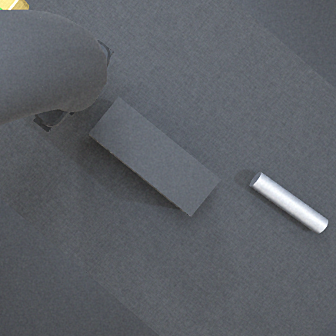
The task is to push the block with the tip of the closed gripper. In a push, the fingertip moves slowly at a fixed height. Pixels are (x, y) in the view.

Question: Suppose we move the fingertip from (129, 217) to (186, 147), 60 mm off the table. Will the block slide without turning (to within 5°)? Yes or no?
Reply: No
